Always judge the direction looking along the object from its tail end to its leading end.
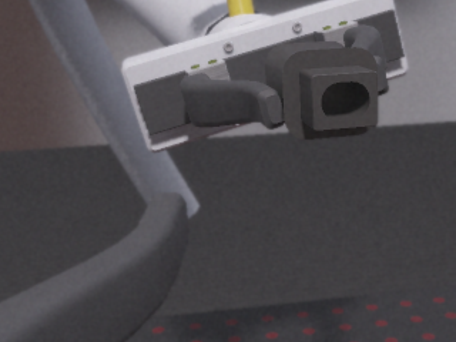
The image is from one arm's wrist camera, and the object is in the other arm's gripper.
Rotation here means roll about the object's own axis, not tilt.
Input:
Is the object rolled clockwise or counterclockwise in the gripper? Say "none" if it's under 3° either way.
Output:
Counterclockwise

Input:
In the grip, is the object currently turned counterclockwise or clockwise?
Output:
Counterclockwise
